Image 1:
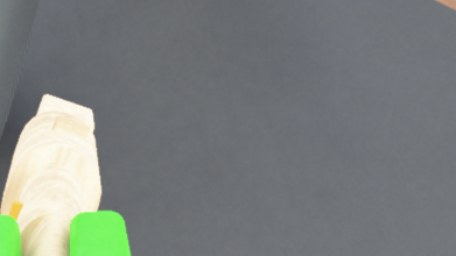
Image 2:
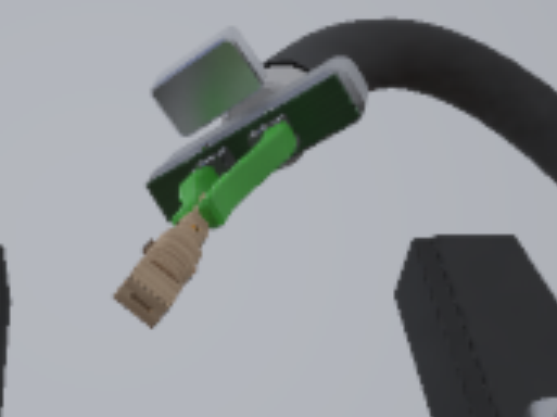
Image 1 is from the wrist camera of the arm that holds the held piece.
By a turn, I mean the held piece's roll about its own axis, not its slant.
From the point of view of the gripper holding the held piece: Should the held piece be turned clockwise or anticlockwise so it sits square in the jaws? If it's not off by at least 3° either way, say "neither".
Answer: Anticlockwise
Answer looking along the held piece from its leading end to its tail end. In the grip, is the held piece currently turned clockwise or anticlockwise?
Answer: Anticlockwise
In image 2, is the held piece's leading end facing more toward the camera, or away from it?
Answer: Toward
